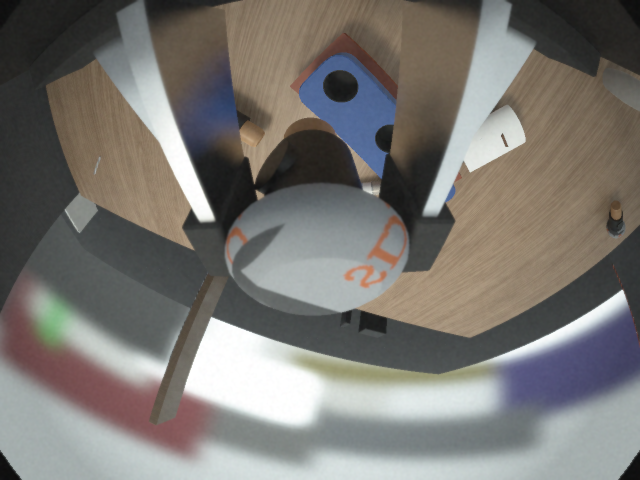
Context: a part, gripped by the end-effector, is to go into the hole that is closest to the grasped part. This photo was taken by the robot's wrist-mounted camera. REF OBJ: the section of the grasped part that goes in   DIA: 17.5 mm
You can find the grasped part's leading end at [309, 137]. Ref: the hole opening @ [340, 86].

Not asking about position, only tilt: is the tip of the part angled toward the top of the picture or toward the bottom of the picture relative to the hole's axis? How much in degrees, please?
up, 2°
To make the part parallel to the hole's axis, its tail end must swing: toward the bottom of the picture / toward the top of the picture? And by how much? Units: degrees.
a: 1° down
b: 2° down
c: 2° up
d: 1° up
c
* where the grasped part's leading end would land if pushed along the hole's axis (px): [336, 91]
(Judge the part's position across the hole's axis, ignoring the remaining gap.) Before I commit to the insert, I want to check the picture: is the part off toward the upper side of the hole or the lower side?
It's off toward the lower side in the picture.
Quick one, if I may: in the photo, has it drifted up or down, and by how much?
Down, 3.1 mm
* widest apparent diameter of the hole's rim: 34 px
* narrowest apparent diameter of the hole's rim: 30 px
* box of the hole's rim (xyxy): [323, 71, 357, 101]
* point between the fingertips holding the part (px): [318, 233]
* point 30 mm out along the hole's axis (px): [333, 99]
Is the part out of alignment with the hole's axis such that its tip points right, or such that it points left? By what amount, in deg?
left, 14°
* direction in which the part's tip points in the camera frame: [-0.06, -0.78, 0.63]
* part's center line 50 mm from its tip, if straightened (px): [250, 257]
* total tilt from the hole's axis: 14°
